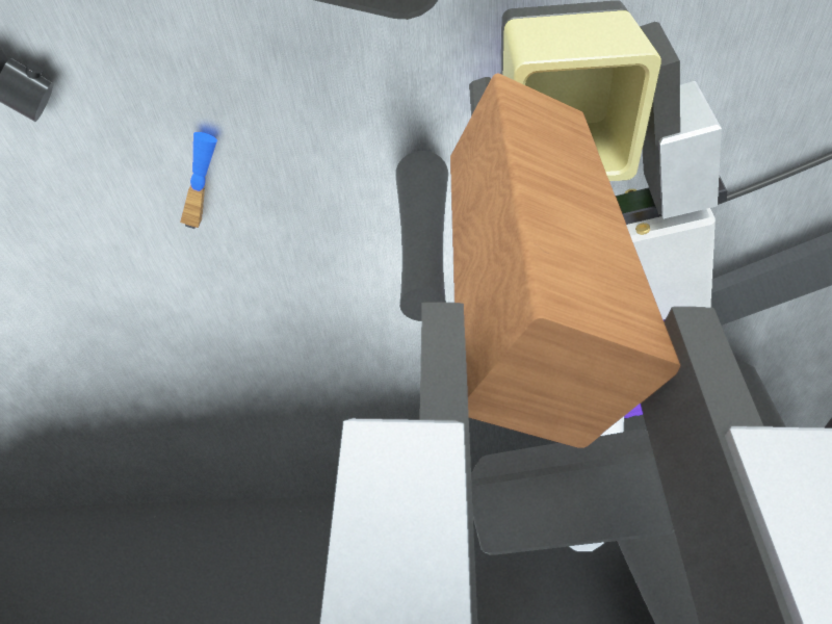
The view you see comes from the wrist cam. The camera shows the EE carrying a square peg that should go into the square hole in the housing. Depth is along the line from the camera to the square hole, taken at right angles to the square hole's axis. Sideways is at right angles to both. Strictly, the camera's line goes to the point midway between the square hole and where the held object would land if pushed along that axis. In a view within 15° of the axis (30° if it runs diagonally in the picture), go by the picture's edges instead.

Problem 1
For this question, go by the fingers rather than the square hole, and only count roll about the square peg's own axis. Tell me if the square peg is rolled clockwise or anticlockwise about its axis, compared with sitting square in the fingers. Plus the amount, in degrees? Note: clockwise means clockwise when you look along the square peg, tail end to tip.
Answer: 23° clockwise

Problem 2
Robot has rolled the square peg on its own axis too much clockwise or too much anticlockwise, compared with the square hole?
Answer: clockwise

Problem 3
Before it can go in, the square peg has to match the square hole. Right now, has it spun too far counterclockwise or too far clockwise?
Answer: clockwise

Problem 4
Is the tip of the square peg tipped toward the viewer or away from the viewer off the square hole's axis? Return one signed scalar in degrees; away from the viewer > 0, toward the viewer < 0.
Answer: 0

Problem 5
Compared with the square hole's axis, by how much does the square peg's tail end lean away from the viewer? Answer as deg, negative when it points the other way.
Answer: 0

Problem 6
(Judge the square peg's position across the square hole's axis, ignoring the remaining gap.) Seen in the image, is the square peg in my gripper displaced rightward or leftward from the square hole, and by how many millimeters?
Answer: Leftward, 18 mm

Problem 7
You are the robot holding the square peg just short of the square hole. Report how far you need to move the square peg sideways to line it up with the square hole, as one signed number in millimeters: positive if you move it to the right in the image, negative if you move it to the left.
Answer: +18 mm
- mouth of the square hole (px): (579, 126)
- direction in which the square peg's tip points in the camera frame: [0.03, -0.71, 0.70]
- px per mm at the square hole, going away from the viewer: 3.1

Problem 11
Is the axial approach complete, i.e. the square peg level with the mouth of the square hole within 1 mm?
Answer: yes
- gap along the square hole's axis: 0 mm
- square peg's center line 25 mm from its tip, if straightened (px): (523, 184)
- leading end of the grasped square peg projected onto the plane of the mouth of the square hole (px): (514, 136)
